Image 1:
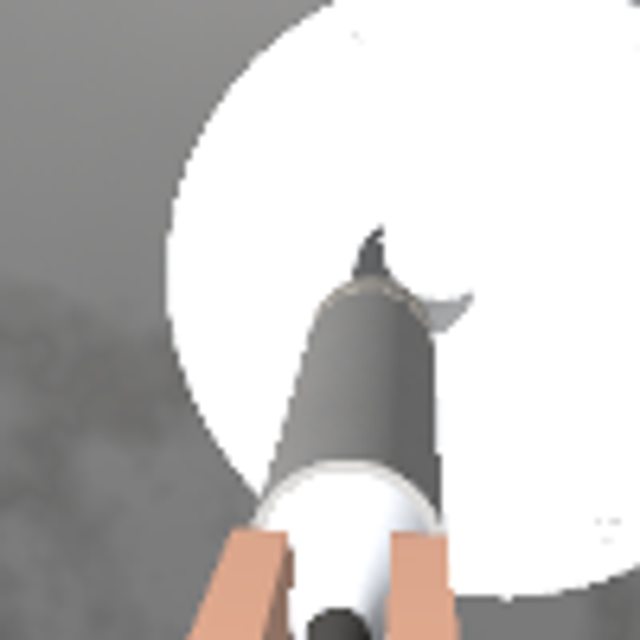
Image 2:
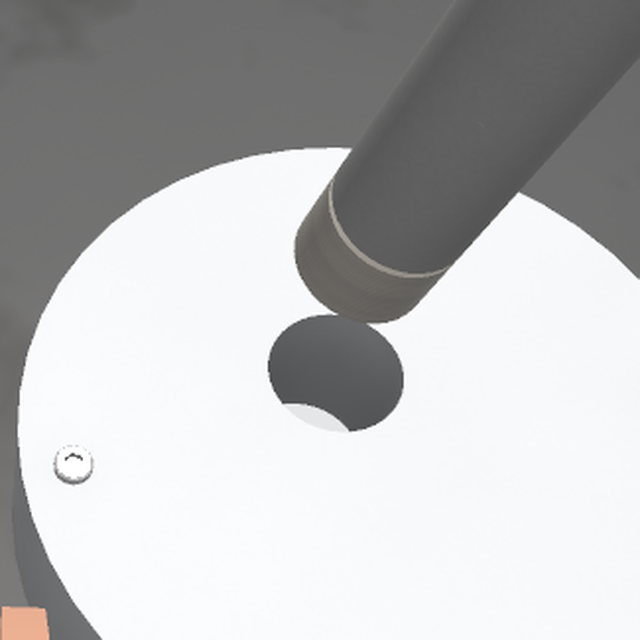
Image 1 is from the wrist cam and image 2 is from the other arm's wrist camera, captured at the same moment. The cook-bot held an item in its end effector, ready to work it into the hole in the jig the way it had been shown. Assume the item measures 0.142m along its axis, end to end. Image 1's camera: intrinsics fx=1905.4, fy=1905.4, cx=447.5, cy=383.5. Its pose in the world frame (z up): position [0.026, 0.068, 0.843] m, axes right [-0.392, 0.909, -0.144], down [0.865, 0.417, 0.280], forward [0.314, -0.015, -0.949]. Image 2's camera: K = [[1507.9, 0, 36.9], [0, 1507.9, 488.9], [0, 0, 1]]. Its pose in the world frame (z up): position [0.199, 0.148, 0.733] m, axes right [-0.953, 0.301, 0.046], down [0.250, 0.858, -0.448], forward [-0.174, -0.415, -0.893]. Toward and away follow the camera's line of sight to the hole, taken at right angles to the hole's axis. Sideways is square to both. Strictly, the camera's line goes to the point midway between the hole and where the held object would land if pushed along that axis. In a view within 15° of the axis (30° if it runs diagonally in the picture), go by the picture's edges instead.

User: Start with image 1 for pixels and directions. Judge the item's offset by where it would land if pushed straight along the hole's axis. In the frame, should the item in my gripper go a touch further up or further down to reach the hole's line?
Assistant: up

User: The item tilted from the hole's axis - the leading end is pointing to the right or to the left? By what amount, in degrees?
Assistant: left, 9.3 degrees

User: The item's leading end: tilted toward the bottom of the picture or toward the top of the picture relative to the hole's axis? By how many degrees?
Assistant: down, 4.2 degrees

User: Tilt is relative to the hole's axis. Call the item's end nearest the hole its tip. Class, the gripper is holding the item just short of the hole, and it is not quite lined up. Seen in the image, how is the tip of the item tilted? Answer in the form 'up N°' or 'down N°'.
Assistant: down 4.2°
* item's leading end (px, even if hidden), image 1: (371, 336)
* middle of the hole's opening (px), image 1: (414, 278)
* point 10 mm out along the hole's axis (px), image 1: (404, 292)
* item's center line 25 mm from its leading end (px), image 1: (367, 370)
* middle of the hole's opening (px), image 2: (336, 372)
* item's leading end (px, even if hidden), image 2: (357, 264)
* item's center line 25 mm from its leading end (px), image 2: (440, 159)
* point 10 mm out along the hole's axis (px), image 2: (351, 336)
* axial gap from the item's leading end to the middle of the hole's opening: 28.0 mm
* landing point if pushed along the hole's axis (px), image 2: (314, 372)
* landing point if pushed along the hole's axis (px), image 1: (402, 293)

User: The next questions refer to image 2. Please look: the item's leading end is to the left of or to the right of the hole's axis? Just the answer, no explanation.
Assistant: left
